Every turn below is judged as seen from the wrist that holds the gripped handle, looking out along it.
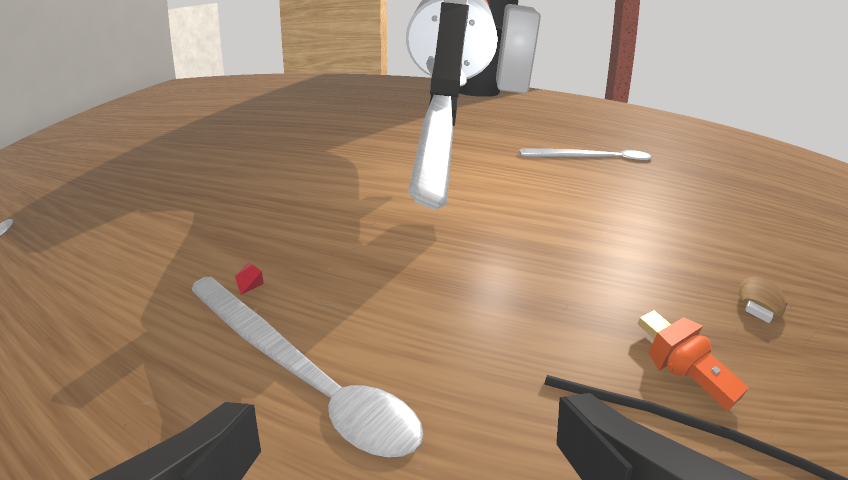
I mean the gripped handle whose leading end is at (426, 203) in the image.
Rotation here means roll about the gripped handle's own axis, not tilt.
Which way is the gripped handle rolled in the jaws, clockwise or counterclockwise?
counterclockwise
